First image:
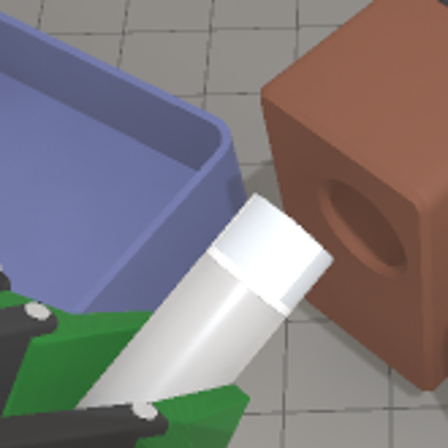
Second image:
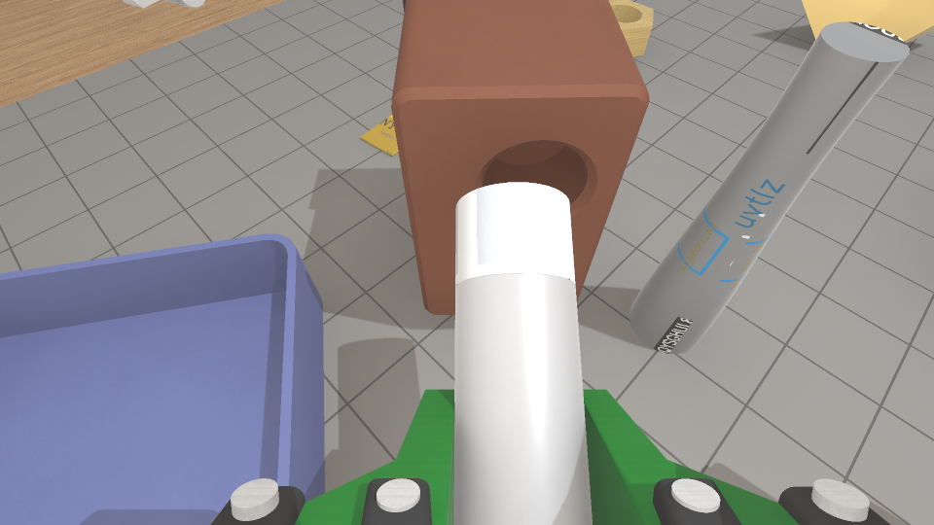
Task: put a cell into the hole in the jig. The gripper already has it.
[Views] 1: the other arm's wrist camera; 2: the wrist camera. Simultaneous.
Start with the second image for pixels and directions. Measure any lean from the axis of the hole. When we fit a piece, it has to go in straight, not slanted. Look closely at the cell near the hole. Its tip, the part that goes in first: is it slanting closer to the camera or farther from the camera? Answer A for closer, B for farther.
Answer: A
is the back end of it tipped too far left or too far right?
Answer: left
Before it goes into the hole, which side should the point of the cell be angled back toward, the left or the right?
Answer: It should be angled back toward the left.
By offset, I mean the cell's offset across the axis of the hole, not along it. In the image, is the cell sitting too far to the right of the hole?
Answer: No
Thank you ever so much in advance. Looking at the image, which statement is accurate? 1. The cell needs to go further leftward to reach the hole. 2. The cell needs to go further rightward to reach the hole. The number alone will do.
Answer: 2
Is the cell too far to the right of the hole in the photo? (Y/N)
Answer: N
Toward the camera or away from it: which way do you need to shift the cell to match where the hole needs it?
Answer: Away
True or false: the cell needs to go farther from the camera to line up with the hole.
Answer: True
